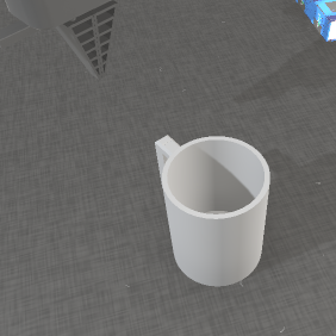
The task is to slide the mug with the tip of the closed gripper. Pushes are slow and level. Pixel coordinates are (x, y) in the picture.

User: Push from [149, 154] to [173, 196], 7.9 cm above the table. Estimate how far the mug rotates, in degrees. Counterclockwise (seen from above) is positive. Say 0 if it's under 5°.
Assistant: 28
